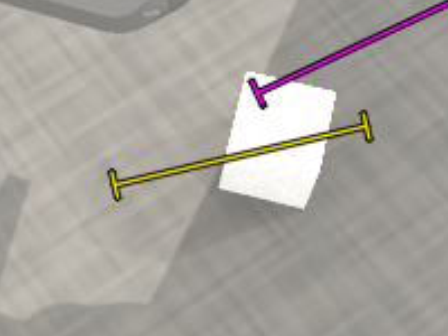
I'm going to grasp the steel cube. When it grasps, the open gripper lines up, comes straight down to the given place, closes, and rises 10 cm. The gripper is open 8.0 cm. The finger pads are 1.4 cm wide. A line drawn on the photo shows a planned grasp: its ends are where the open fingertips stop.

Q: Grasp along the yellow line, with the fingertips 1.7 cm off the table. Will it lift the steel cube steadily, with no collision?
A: Yes.
